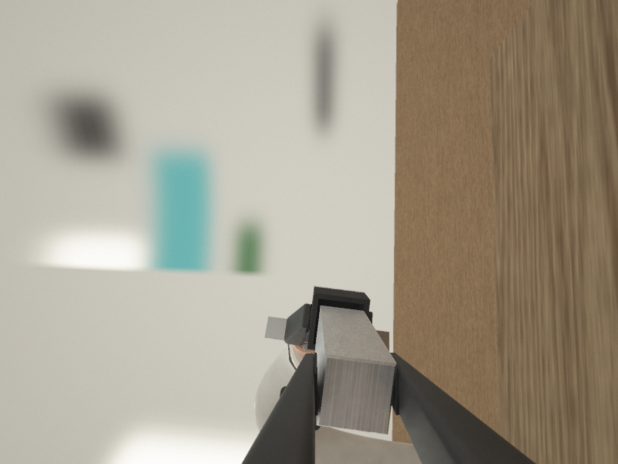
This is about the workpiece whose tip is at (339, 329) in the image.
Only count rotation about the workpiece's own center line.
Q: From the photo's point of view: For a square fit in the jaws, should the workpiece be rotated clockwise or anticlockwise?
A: Anticlockwise
